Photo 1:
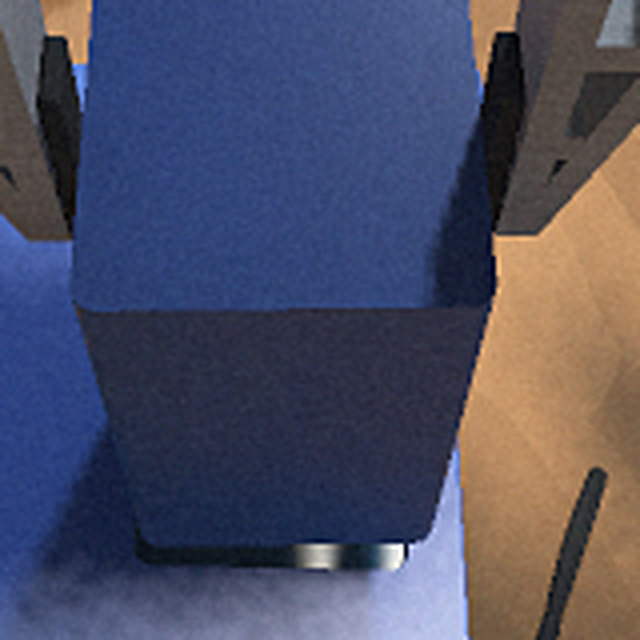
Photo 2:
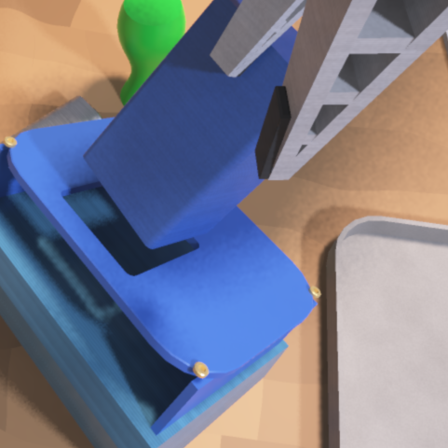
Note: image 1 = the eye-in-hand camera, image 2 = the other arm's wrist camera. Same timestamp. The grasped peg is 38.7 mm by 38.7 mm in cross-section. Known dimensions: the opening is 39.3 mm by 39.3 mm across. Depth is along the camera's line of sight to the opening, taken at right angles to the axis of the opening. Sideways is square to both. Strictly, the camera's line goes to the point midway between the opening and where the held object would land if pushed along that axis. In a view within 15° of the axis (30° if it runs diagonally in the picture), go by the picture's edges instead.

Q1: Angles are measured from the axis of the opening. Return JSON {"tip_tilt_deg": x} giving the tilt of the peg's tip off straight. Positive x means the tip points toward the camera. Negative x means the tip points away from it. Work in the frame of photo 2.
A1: {"tip_tilt_deg": 4}
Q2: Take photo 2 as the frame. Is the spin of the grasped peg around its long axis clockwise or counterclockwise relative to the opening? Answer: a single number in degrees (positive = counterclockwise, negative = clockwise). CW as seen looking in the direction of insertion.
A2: 0
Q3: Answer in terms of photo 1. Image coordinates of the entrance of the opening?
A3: (272, 431)
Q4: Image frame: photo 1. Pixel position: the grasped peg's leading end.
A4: (285, 408)
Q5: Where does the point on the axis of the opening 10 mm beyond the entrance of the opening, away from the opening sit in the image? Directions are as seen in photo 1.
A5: (281, 412)
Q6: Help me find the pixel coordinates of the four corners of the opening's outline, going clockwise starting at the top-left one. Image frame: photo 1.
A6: (143, 299), (399, 311), (409, 570), (132, 565)
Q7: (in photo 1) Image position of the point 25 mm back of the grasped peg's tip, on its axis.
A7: (284, 327)
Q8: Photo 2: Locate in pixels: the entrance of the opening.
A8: (132, 220)
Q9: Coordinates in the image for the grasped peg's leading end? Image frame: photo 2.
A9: (148, 194)
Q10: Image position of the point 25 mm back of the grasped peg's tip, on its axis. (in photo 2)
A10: (195, 144)
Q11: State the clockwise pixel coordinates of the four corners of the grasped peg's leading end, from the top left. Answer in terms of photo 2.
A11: (80, 153), (147, 149), (210, 232), (148, 250)
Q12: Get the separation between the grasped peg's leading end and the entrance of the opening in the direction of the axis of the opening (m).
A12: 0.0125
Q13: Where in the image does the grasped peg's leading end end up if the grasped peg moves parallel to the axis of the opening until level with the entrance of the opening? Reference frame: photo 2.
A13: (131, 220)
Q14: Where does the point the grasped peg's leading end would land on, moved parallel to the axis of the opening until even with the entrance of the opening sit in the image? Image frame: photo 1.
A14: (273, 431)
